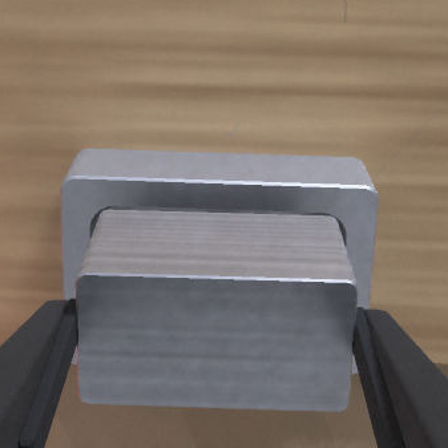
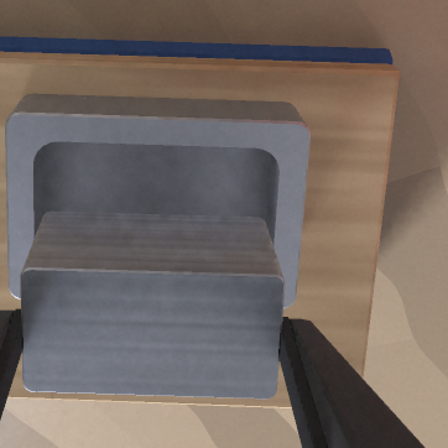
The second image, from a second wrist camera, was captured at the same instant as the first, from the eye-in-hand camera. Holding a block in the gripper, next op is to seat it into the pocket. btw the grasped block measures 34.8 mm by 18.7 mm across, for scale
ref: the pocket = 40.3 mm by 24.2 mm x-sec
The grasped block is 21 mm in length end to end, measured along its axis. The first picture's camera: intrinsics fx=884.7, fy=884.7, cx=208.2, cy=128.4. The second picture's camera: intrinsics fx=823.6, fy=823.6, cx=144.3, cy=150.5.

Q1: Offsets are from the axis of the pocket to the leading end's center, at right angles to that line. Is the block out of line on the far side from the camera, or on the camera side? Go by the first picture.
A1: On the camera side, 5.8 mm.
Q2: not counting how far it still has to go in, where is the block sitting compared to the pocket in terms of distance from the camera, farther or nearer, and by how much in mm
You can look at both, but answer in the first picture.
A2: nearer, 5.8 mm
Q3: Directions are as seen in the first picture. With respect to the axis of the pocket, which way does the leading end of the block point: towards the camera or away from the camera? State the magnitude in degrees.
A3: 0 degrees
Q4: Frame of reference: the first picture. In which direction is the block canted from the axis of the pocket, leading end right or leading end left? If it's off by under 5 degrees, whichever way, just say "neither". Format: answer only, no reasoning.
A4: neither
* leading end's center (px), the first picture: (216, 270)
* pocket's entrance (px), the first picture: (216, 279)
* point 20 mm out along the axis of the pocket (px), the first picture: (214, 345)
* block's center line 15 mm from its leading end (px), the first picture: (215, 320)
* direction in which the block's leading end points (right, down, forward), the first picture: [0.02, -0.29, 0.96]
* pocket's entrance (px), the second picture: (154, 214)
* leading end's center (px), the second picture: (152, 268)
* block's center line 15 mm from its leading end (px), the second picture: (151, 313)
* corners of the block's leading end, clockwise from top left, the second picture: (42, 210), (266, 216), (259, 324), (43, 318)
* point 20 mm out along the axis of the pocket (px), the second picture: (153, 264)
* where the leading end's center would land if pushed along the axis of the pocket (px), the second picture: (153, 246)
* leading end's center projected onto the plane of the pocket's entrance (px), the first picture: (217, 246)
